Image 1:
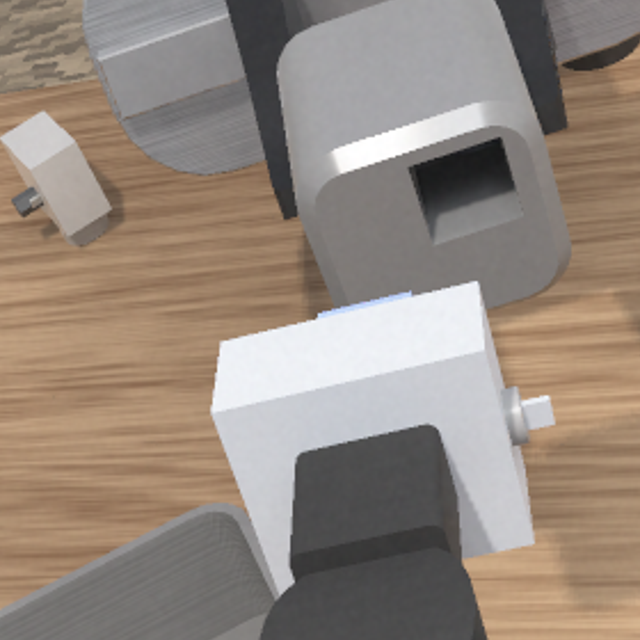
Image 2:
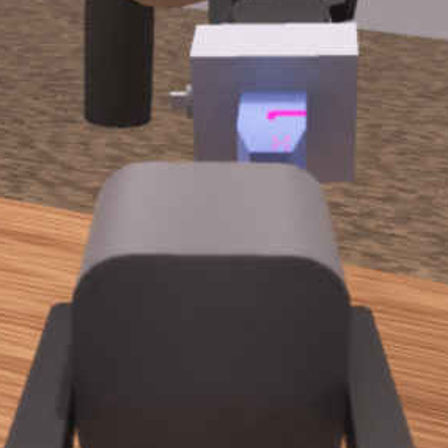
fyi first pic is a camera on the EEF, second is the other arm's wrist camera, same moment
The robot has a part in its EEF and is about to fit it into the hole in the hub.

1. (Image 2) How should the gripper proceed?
Tilt the part's tail end 4 degrees to the left and 9 degrees further from the camera, pivoting on its leading end. Turn it 2 degrees anticlockwise, as seen from its tail end. Move the part 13.7 mm to the left. Then guide it straight in.

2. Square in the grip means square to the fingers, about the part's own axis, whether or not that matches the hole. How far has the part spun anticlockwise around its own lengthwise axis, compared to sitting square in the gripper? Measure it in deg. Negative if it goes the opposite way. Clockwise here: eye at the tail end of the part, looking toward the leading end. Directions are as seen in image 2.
+15
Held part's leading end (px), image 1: [376, 325]
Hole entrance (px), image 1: [466, 192]
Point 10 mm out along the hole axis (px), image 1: [479, 238]
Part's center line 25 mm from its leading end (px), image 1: [377, 445]
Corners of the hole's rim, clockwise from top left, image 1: [407, 167], [501, 136], [523, 216], [433, 245]
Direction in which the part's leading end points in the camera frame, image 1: [-0.01, -0.62, 0.79]
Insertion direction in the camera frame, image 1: [-0.12, -0.71, 0.70]
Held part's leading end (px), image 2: [270, 170]
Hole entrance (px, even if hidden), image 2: [176, 225]
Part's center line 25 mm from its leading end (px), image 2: [275, 102]
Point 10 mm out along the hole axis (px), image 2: [178, 199]
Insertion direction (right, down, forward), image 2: [-0.01, 0.42, -0.91]
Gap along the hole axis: 21.2 mm
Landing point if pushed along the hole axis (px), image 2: [277, 221]
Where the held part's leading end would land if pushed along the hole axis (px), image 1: [357, 222]

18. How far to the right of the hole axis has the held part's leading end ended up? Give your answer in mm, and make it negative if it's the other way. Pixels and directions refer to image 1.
-13.7

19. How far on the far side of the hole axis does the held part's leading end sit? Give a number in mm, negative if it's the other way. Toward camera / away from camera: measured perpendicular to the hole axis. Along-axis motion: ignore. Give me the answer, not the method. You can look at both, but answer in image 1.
+0.4
